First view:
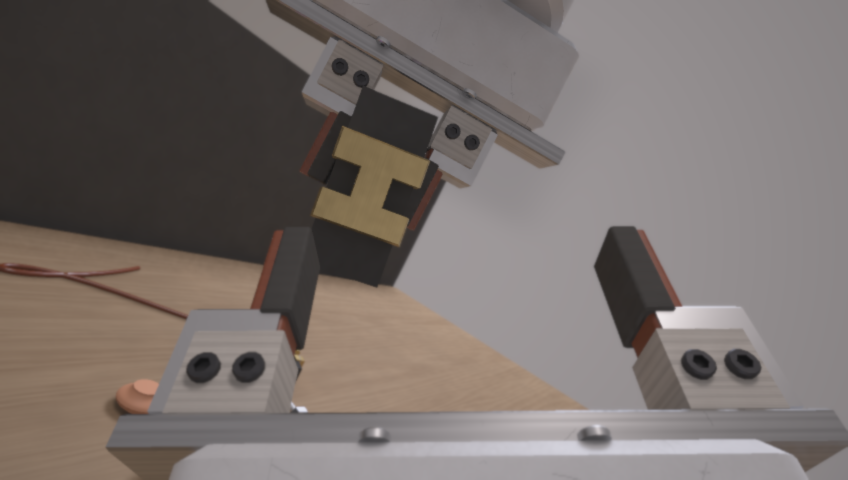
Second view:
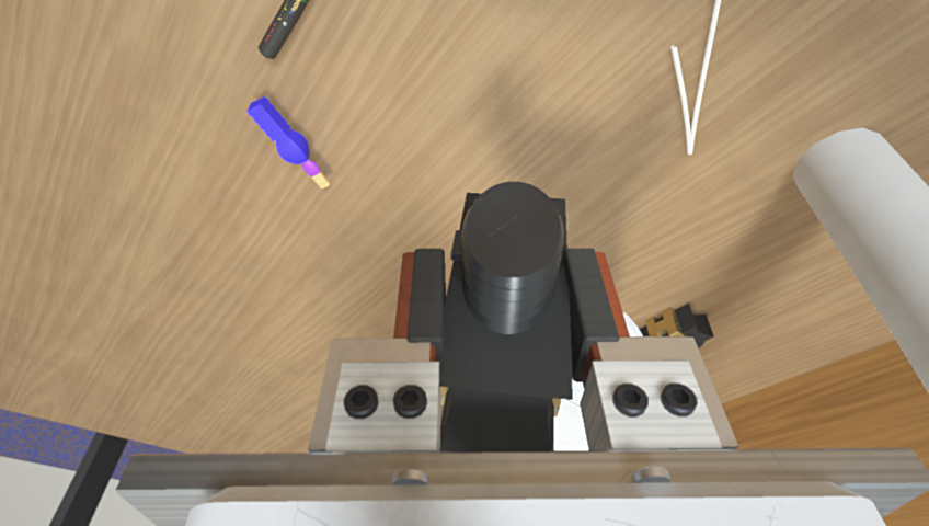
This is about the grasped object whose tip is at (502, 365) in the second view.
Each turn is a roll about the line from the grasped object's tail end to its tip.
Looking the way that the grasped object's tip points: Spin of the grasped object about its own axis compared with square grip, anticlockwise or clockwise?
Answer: Clockwise
